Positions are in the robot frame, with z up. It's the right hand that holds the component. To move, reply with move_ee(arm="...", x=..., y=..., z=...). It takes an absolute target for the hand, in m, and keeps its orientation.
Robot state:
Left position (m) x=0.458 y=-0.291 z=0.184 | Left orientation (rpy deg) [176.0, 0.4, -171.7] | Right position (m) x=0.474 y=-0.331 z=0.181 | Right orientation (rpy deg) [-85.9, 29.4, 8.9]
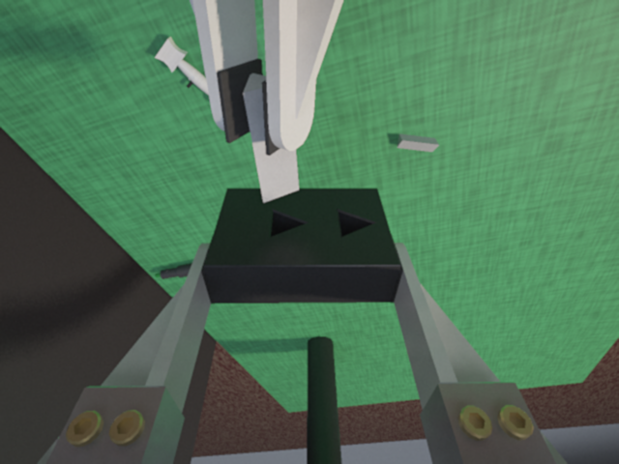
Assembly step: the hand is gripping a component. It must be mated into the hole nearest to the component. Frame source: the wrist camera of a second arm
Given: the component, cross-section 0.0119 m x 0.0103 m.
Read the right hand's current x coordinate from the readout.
0.474 m
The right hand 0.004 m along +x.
move_ee(arm="right", x=0.478, y=-0.331, z=0.181)
